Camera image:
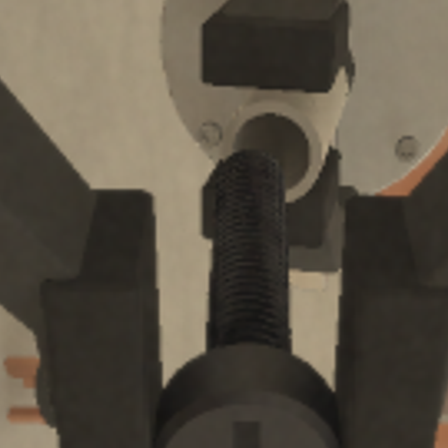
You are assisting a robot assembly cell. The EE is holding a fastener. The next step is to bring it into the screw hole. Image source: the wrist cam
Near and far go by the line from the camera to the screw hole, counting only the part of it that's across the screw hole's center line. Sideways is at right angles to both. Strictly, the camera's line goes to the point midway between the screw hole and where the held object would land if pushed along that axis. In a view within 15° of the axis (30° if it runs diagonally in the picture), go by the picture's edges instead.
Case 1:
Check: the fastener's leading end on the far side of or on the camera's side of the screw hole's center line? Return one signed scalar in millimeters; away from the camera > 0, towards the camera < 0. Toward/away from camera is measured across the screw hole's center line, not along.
3.2
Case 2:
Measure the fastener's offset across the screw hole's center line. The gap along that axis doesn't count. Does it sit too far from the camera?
Yes.
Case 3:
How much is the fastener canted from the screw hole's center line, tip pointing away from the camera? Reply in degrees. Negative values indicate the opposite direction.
-3
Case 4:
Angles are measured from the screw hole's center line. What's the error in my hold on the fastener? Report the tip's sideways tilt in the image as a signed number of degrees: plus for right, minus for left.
-11°
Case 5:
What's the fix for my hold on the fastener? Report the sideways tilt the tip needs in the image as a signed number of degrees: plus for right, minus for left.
11°
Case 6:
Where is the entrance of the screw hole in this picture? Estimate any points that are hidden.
[271, 154]
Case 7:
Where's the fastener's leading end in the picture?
[250, 180]
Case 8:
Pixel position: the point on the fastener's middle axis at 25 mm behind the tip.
[249, 265]
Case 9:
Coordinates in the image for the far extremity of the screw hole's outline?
[253, 188]
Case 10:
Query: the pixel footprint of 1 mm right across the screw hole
7.0
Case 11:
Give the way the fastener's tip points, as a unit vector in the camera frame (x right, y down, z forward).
[-0.02, -0.64, 0.77]
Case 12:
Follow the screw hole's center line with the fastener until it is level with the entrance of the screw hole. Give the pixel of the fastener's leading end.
[255, 170]
